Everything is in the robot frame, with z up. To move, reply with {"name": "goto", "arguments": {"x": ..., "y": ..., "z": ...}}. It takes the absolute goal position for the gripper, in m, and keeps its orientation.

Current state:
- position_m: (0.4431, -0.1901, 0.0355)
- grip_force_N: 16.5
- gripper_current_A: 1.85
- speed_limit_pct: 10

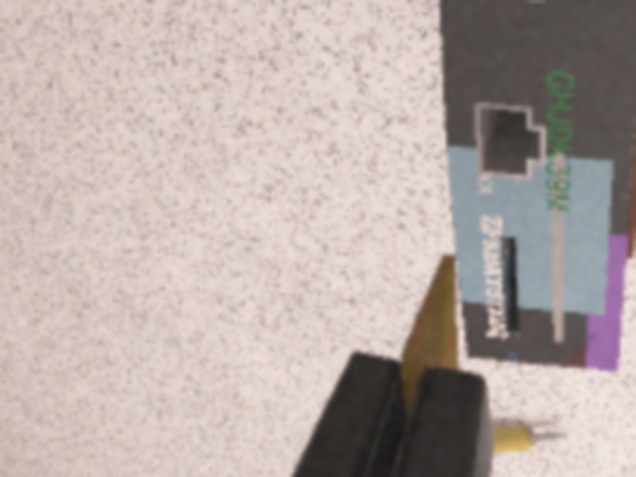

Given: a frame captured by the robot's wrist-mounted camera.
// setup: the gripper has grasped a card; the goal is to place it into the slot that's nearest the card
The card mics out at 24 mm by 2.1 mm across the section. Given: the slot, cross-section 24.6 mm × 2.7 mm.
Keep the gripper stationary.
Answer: {"name": "goto", "arguments": {"x": 0.4431, "y": -0.1901, "z": 0.0355}}
